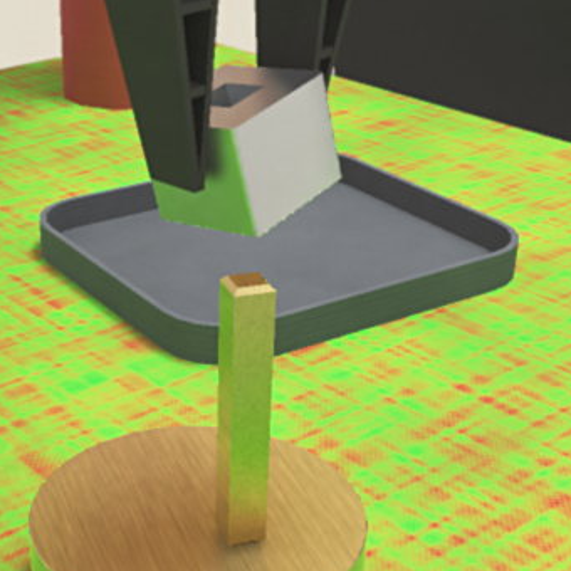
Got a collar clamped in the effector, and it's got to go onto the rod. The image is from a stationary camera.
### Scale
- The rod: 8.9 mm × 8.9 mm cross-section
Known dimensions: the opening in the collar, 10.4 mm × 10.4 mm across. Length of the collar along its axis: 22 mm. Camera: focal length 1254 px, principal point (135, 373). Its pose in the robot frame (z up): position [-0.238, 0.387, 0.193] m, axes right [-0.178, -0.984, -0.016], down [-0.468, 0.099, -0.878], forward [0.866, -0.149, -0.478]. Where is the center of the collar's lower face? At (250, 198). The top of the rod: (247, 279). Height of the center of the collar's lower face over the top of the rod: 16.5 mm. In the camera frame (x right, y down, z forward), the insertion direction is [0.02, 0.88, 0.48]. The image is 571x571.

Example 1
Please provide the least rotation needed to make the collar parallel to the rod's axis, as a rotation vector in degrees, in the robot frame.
[14, 0, 0]
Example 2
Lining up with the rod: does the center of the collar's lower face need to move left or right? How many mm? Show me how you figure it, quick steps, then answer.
Leading end at (250, 198), rod at (247, 279)
Gap along the axis ≈ 16.5 mm
Pushed straight on, it lands at (248, 274)
Its miss has a component of 0.7 px right
Scale that way ≈ 4.91 px/mm
Offset = 0.7 / 4.91 = 0.1 mm
Answer: 0.1 mm left
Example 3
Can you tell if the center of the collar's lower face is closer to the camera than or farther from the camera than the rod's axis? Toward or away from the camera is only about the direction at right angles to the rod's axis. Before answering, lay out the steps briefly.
Leading end at (250, 198), rod at (247, 279)
Gap along the axis ≈ 16.5 mm
Pushed straight on, it lands at (248, 274)
Its miss has a component of 5.0 px farther from the camera
Scale that way ≈ 2.01 px/mm
Offset = 5.0 / 2.01 = 2.5 mm
Answer: farther
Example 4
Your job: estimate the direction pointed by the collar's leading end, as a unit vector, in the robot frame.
[0.00, -0.24, -0.97]
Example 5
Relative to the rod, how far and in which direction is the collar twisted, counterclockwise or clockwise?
It's twisted 29° counterclockwise.
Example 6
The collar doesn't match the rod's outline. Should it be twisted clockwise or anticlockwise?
clockwise
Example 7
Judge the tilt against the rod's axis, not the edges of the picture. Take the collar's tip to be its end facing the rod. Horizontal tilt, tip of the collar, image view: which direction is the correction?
Left
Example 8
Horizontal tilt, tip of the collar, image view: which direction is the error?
Right
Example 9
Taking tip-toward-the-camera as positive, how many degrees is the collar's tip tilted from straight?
-4 degrees
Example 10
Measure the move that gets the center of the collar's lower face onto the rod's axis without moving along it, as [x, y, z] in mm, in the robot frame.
[-2.4, 0.8, 0.0]
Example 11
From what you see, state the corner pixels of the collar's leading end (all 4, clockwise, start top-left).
(159, 219), (244, 163), (344, 177), (258, 238)
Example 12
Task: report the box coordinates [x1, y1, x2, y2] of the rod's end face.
[227, 271, 268, 288]
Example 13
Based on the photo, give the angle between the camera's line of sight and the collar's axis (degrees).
66
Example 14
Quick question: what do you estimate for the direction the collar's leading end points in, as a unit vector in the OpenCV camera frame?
[0.25, 0.83, 0.50]
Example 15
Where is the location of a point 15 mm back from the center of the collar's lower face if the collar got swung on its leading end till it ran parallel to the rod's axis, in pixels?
(253, 125)
